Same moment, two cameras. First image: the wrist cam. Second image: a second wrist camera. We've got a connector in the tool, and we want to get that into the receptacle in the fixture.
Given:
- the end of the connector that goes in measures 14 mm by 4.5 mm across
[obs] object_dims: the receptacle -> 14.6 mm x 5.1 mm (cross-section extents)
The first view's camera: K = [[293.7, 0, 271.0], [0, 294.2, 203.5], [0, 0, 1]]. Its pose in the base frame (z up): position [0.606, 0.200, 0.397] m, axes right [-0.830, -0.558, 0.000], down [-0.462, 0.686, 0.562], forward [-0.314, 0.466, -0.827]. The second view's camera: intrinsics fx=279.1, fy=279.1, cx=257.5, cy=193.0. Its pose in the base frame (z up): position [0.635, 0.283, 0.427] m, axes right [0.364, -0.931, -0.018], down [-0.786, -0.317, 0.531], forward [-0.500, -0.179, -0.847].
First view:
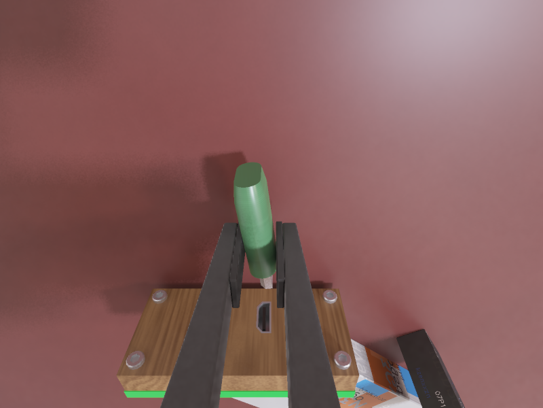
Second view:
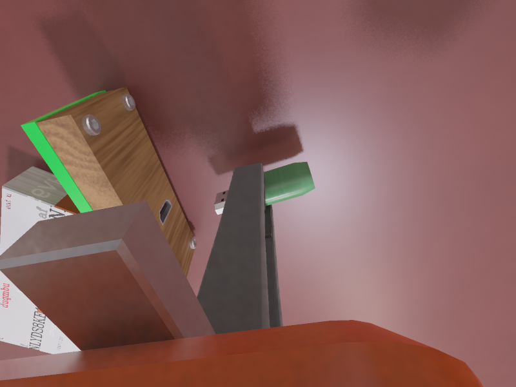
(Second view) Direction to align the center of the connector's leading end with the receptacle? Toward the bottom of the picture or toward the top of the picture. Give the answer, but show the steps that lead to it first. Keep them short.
Tip at (217,202), receptacle at (165,210)
Gap along the axis ≈ 25.8 mm
Pushed straight in, it lands at (167,211)
Its miss has a component of 1.8 px toward the bottom of the picture
Scale that way ≈ 2.04 px/mm
Offset = 1.8 / 2.04 = 0.9 mm
Answer: up
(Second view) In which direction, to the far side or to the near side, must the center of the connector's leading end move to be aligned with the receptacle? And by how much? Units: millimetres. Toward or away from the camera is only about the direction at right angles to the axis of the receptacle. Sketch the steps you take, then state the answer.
The second view: tip at (217,202), receptacle at (165,210)
The first view: tip at (266,275), receptacle at (263,316)
Let g be the gap along the axis, d the offset away from the second view's camera, and s the offset downward in the second view
s ≈ 0.9 mm
In the second view it looks 23.9 mm out along the axis: 0.9 g + 0.44 d = 23.9
In the first view it looks 1.6 mm across the axis (right is positive): 0.56 d + 0.83 s = 1.6
Solving: g = 25.8 mm, d = 1.5 mm
Answer: 1.5 mm to the near side
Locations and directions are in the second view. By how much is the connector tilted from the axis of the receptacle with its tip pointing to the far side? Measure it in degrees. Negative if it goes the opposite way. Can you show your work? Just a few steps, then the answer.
If it were straight, the connector would be seen about 74° from end-on
It's seen about 71° from end-on
Its tail end leans 74 - 71 = 3° to the near side, so its tip points to the far side
Answer: 3
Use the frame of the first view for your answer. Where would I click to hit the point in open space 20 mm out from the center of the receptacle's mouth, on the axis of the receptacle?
(263,286)
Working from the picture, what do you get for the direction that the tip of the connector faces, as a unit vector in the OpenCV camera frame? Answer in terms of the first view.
[0.12, 0.83, 0.55]
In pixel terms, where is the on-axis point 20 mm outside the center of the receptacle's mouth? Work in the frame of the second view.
(204,203)
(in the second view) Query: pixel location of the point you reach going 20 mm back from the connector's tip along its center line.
(256,190)
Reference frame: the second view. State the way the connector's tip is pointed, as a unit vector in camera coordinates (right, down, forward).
[-0.94, 0.28, 0.18]
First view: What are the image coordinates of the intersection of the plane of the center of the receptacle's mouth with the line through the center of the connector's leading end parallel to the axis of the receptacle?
(267,314)
